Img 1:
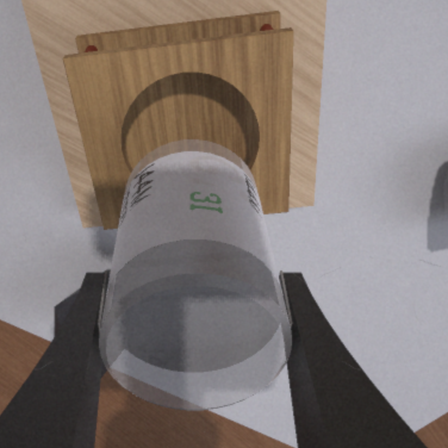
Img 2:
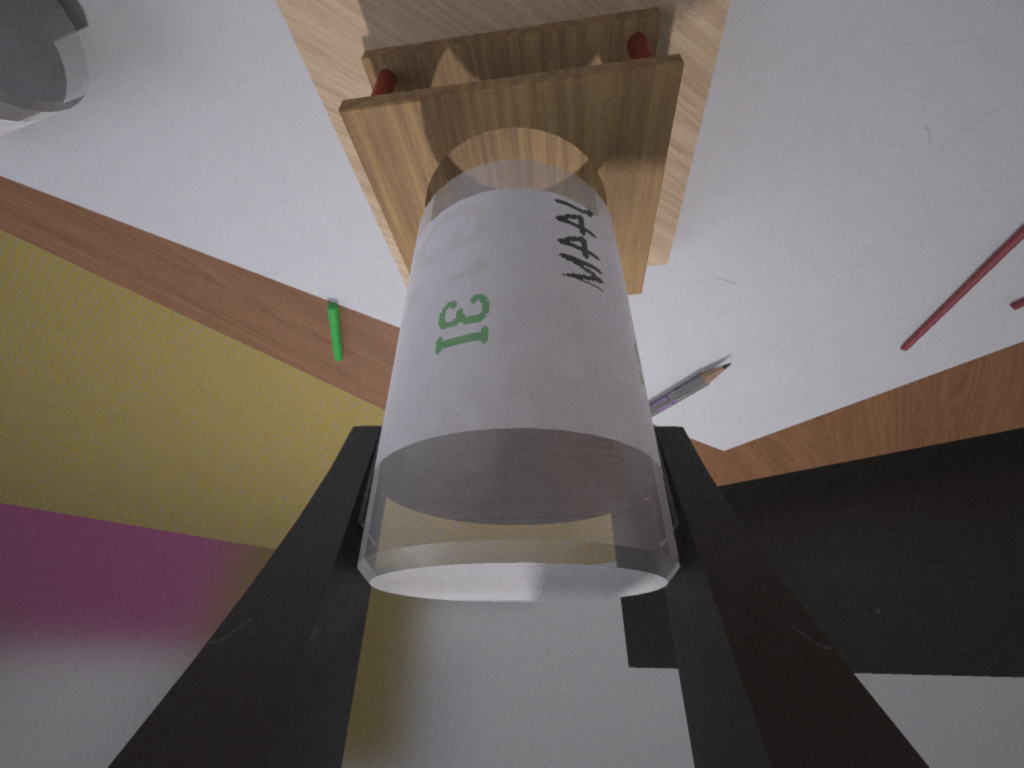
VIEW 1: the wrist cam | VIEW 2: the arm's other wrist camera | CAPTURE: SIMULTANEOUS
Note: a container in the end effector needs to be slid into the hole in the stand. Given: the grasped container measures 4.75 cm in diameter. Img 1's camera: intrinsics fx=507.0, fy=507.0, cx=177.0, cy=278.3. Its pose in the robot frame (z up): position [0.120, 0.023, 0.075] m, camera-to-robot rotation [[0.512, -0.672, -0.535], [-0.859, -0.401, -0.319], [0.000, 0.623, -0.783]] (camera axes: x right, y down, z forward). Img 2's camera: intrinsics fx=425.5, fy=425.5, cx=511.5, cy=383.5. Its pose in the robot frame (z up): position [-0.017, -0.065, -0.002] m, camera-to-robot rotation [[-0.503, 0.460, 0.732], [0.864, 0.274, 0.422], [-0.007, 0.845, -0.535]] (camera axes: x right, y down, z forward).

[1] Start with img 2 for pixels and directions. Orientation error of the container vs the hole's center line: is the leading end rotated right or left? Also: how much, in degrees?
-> left, 0.3 deg
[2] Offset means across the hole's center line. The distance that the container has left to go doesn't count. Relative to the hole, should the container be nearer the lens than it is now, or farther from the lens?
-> Farther
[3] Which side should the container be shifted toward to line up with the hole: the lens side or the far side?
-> the far side
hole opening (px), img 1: [190, 143]
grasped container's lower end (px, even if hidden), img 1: [190, 199]
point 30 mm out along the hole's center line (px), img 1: [191, 180]
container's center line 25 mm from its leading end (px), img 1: [191, 238]
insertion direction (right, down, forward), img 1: [0.00, -0.62, 0.78]
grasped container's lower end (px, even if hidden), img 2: [516, 249]
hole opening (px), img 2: [515, 221]
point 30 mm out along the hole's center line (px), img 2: [515, 294]
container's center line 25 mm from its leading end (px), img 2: [516, 327]
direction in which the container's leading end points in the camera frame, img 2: [0.00, -0.85, 0.53]
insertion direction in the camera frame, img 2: [0.01, -0.84, 0.54]
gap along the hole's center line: 24.9 mm
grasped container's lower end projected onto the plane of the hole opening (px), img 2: [516, 188]
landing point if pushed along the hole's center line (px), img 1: [189, 168]
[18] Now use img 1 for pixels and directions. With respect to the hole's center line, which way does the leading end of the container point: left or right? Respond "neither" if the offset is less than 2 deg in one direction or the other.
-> neither
